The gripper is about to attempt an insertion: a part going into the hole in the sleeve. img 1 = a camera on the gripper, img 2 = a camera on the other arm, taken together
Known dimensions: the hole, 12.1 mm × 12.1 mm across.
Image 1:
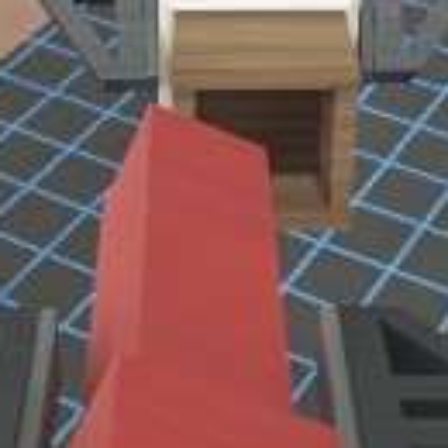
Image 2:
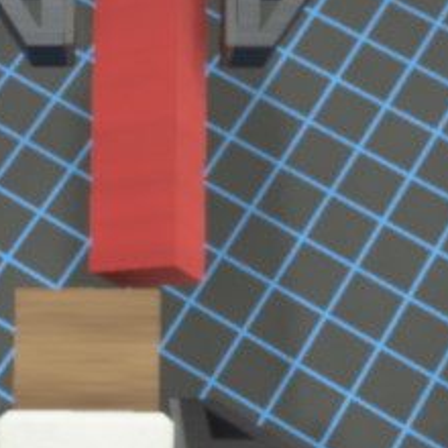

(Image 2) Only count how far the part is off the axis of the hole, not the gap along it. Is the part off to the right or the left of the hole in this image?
The right

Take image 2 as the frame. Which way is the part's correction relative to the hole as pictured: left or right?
Left

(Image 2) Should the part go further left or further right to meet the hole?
left

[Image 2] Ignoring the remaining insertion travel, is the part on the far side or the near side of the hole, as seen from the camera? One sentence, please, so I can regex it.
It is on the far side.
